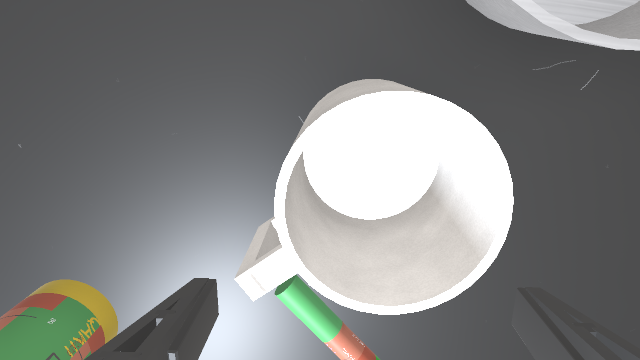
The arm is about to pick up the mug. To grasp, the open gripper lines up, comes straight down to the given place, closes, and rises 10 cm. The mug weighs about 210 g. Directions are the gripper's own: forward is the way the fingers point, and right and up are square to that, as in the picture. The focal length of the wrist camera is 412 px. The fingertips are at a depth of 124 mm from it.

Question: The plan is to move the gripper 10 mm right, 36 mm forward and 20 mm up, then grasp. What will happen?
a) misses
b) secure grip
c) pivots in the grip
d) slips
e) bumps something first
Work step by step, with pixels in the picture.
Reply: Open fingertips: (266, 196) and (507, 201)
Their height above the table: 68 mm
Way in: clear.
The fingers overlap it by 18 mm from their tips.
Width at the pads: 77 mm
Once gripped, the pads press on it head-on.
Weight: about 210 g
Center of mass: (365, 179), 4 mm horizontally from the middle of where it's gripped
The pads can hold that.
Answer: b
